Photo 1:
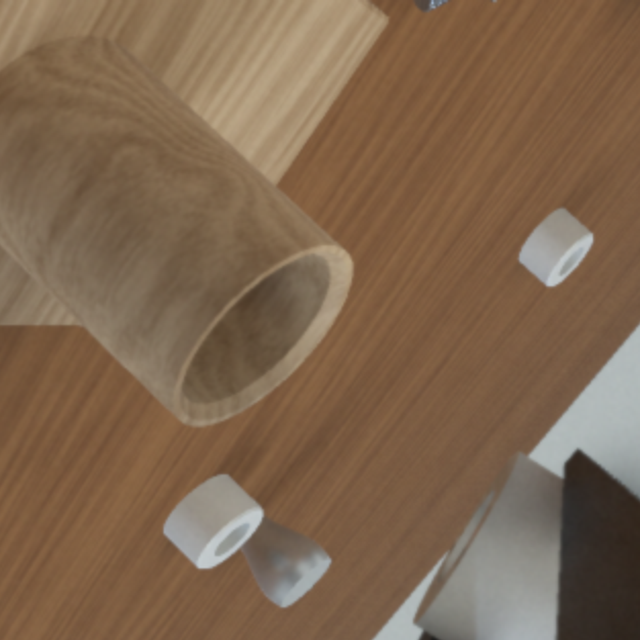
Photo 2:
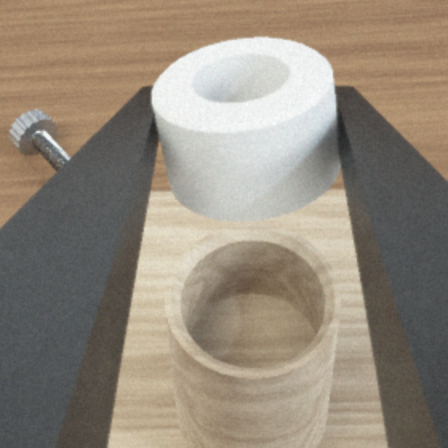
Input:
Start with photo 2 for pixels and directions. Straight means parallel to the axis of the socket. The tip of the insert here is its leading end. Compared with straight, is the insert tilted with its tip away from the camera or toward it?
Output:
It's tilted with its tip toward the camera.
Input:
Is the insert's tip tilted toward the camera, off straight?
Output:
Yes.
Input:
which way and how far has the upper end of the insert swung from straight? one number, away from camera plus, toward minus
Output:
+15°
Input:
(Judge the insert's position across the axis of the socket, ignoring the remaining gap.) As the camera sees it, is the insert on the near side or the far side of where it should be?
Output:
the near side
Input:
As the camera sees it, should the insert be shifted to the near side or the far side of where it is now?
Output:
the far side
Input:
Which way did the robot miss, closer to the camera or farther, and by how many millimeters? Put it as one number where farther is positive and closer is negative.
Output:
-2.6 mm
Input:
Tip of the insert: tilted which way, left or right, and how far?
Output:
8° to the right
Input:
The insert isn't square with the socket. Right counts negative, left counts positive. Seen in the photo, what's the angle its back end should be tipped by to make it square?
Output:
-8°
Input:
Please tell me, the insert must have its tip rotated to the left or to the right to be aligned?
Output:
To the left.
